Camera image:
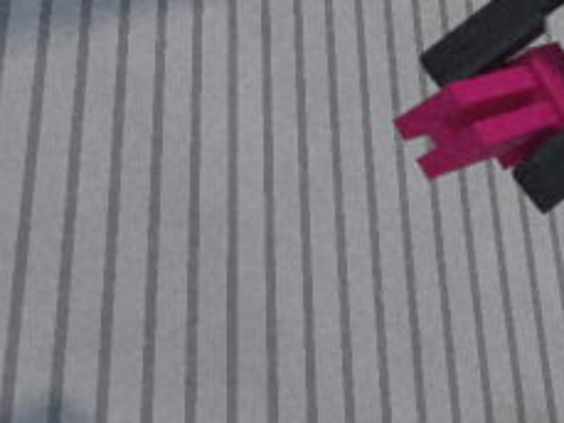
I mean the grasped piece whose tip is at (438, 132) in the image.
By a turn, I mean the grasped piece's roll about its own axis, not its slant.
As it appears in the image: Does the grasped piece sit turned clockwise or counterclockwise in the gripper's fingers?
clockwise
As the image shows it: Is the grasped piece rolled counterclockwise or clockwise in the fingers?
clockwise
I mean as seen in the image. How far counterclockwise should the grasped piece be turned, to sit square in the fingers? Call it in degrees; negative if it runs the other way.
8
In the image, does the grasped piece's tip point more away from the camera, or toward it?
toward
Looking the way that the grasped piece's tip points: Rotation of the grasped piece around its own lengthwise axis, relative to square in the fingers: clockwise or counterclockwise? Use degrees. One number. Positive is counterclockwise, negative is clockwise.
8
